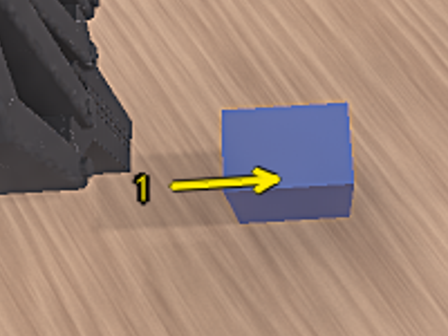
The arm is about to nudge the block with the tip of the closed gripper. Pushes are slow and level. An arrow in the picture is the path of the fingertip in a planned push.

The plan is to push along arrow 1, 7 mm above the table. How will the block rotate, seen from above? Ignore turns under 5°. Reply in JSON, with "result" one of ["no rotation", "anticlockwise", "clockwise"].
{"result": "no rotation"}
